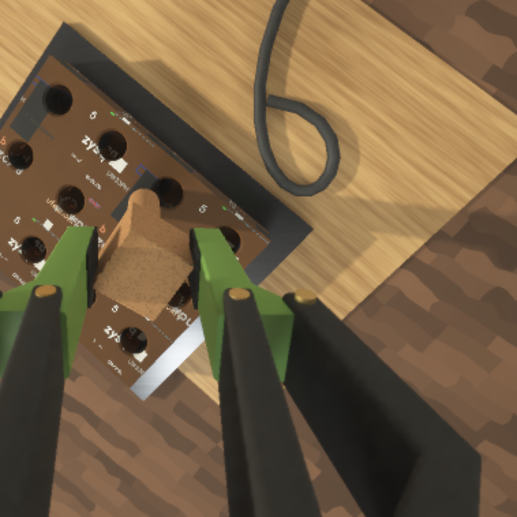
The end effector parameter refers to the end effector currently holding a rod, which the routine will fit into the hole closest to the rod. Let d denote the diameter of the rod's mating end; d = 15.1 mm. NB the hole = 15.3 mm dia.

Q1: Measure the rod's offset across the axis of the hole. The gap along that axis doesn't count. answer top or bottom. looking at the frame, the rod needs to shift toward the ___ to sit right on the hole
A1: top
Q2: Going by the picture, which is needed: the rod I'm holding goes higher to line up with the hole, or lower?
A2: higher
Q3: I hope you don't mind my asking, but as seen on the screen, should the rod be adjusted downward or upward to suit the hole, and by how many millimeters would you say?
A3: Upward, 4 mm
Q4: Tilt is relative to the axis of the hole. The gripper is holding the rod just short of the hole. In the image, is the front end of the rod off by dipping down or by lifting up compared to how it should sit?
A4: up
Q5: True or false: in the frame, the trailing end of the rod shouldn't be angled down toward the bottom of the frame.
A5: True
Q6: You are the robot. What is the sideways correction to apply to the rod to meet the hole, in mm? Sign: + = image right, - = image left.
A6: +11 mm
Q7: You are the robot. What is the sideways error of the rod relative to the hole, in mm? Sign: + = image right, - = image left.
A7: -11 mm
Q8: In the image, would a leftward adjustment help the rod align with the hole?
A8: No
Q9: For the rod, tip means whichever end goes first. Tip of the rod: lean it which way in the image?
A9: Right
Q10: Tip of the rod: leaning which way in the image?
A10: Left
